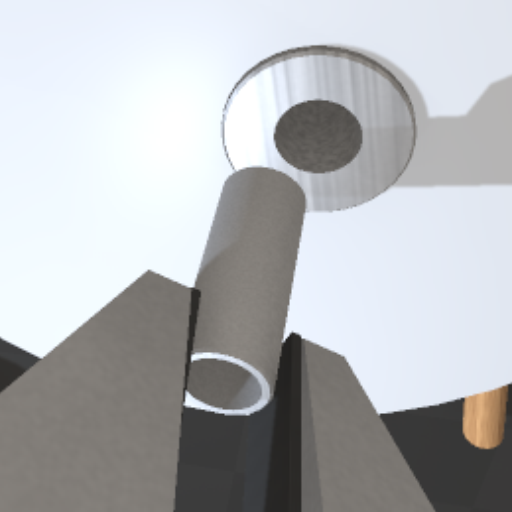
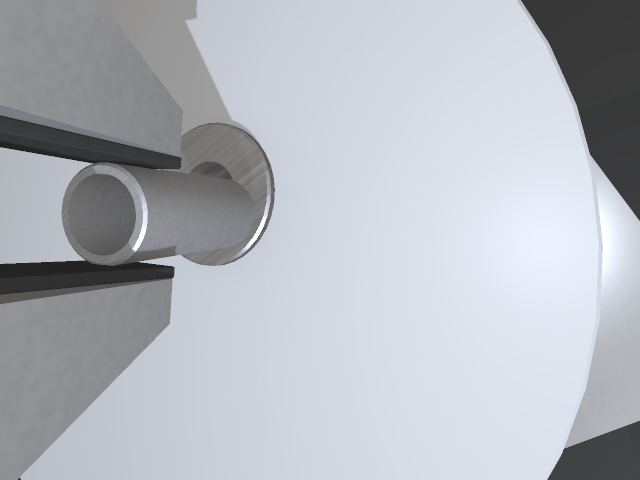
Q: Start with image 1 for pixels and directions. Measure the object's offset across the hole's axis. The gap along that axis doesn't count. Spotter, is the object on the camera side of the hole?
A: No

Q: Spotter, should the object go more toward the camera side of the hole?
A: Yes

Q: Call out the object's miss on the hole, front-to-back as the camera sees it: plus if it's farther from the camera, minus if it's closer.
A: +5 mm

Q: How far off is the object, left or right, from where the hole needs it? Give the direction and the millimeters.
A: 6 mm left

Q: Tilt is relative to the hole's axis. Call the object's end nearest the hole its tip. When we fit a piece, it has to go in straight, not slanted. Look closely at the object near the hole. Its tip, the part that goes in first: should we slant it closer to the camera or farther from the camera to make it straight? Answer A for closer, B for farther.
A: B

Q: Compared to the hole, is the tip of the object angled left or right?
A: Right.

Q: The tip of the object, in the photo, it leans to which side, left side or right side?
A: right
